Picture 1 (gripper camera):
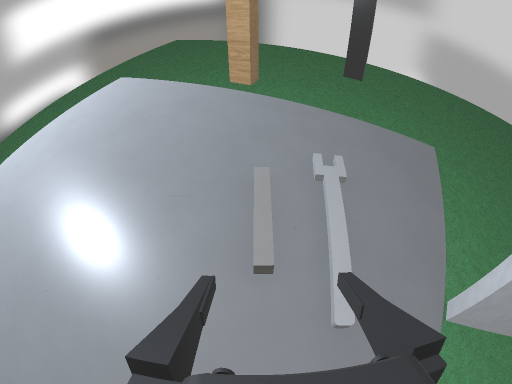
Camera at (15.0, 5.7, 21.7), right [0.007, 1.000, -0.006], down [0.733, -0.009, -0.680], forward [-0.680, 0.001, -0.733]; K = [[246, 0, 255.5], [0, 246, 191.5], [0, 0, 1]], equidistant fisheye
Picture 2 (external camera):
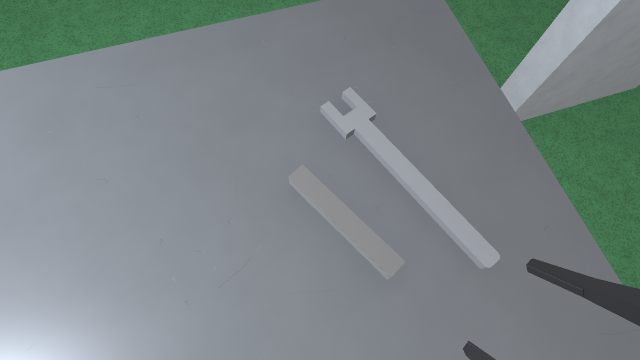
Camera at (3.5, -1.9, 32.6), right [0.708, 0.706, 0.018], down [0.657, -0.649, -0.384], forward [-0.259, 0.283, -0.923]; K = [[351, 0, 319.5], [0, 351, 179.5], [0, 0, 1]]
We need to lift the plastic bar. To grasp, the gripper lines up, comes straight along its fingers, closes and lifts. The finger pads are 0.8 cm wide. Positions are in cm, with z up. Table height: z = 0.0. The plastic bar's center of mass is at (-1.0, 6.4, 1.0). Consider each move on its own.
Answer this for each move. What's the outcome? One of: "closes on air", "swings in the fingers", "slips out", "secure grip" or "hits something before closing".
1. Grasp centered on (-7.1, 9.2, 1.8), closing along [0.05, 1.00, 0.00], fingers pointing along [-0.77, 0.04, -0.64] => hits something before closing
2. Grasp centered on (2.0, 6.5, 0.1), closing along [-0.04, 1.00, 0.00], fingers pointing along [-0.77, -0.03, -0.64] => hits something before closing
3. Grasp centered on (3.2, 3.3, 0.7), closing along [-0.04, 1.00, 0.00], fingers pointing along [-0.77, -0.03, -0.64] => hits something before closing
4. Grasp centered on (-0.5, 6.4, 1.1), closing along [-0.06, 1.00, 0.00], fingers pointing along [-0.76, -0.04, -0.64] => secure grip
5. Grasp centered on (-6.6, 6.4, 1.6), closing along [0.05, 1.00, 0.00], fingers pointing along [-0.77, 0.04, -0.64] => secure grip
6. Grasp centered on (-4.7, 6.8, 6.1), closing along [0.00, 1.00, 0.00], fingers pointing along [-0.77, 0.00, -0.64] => closes on air
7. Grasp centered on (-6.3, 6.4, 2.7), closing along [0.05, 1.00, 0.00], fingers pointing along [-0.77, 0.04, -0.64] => closes on air
